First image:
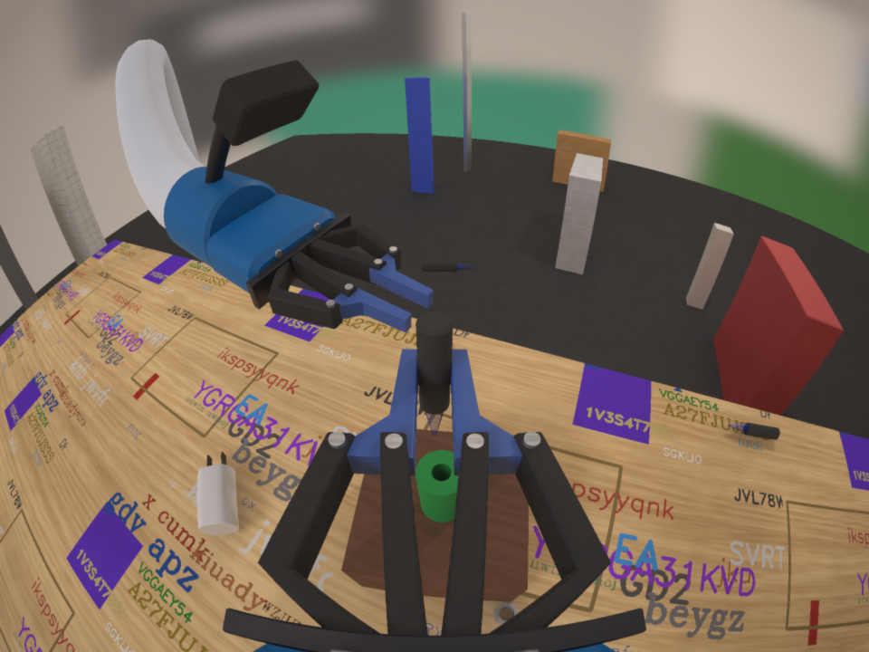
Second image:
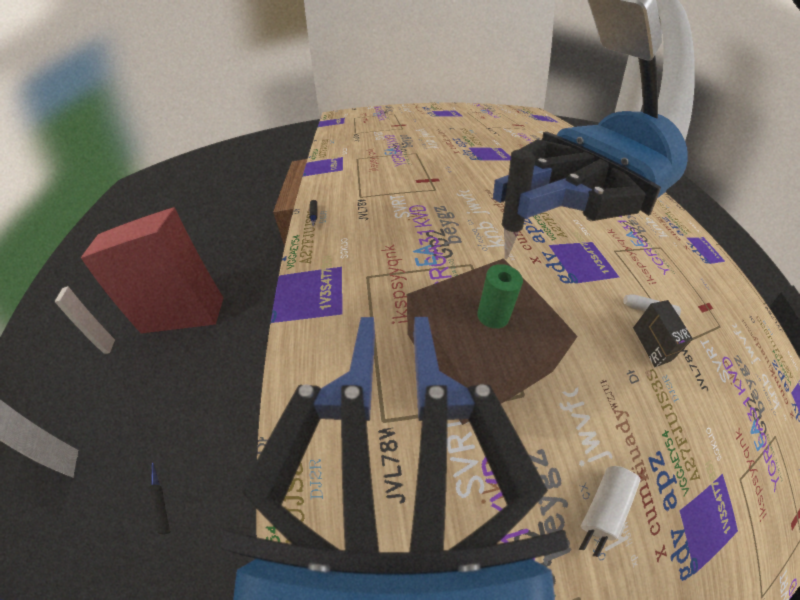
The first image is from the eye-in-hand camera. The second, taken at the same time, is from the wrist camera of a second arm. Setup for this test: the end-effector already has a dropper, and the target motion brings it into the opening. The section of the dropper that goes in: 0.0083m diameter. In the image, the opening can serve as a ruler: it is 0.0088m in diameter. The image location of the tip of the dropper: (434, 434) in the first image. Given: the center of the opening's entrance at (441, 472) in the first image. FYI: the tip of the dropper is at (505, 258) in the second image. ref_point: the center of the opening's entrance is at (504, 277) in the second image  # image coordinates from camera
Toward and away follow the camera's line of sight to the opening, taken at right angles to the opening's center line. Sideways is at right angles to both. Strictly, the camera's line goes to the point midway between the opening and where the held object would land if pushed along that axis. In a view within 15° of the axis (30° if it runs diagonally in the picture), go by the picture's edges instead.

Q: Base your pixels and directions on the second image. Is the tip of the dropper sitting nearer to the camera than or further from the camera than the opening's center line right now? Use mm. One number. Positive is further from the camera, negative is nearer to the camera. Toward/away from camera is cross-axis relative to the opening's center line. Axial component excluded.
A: -8
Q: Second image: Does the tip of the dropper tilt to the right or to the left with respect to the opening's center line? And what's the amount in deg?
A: right, 2°
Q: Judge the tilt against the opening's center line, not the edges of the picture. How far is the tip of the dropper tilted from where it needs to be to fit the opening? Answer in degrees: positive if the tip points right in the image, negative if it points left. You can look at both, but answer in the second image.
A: +2°
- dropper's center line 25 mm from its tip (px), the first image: (434, 396)
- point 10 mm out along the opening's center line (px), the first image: (440, 461)
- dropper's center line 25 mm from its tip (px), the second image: (513, 219)
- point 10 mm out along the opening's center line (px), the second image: (508, 264)
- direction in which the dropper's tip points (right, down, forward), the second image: [0.08, 0.68, 0.73]
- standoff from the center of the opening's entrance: 20 mm
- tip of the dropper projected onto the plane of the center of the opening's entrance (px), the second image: (499, 284)
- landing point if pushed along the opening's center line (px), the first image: (436, 457)
